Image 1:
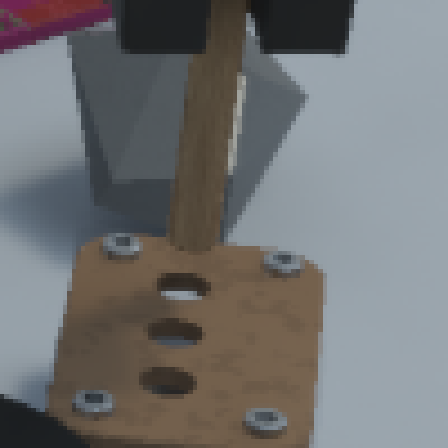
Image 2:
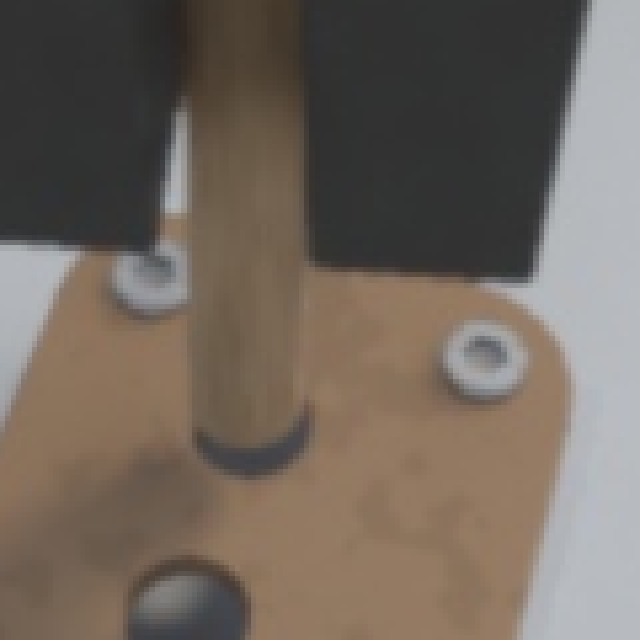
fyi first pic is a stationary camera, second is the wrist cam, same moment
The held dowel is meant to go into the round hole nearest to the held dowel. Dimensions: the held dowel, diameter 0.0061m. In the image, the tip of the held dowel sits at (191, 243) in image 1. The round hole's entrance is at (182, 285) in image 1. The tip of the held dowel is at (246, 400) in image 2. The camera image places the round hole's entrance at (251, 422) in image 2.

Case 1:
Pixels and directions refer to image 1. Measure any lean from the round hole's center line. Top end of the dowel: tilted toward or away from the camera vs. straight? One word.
away

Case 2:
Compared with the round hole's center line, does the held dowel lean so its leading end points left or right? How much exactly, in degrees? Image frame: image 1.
Left, 1°

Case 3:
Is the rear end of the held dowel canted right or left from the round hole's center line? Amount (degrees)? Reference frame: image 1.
Right, 1°

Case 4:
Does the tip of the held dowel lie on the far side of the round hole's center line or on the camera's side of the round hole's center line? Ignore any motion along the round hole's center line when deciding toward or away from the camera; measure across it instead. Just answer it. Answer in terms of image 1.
Camera's side

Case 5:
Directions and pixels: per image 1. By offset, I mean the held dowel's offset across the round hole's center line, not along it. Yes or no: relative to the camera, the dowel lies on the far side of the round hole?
No
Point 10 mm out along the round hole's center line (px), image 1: (190, 212)
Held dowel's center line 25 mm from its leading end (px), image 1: (217, 49)
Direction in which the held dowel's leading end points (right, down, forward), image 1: [-0.04, 0.83, 0.56]
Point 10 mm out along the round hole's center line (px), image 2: (248, 333)
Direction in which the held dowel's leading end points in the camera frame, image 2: [-0.04, 0.65, 0.75]
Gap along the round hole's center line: 0.007 m
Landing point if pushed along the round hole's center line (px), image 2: (248, 462)
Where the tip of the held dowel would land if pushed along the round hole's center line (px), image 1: (185, 295)
